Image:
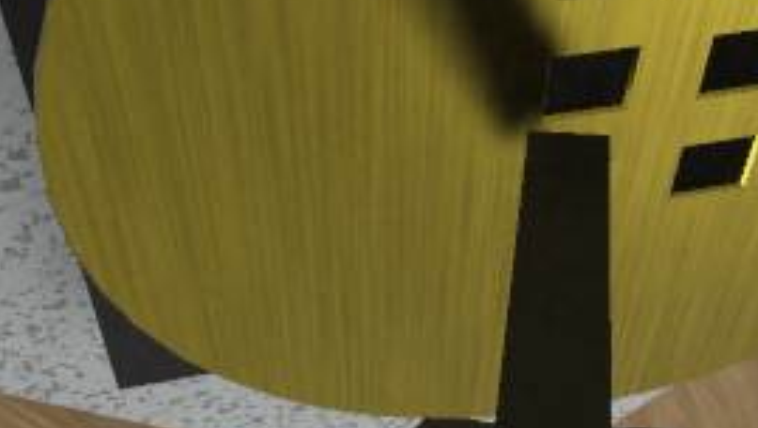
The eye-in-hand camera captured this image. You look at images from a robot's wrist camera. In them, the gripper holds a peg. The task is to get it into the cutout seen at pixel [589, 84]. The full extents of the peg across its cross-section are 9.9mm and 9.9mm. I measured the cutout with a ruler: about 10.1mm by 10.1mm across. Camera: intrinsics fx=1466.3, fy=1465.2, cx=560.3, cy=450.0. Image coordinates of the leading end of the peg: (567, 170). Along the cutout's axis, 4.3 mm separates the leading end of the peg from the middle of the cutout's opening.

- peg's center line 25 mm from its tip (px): (561, 267)
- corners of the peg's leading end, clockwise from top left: (528, 130), (610, 135), (604, 210), (525, 205)
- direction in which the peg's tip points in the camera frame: [0.03, -0.57, 0.82]
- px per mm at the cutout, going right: 8.6
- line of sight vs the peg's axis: 24°
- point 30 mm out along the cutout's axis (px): (666, 293)
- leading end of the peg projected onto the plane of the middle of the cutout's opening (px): (557, 143)
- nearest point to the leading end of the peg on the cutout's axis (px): (600, 113)
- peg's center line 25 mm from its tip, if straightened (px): (626, 341)
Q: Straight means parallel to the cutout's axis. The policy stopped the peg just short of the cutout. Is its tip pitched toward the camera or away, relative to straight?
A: Its tip is pitched away from the camera.
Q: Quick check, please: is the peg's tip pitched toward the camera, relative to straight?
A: No
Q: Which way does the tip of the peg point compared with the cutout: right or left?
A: Right
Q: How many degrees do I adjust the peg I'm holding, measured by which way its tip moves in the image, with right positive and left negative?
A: -8°
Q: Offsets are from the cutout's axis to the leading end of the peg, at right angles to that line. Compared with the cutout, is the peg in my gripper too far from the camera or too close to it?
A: It's too far from the camera.
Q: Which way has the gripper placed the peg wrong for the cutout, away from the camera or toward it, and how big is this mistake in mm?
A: Away from the camera, 8.4 mm.
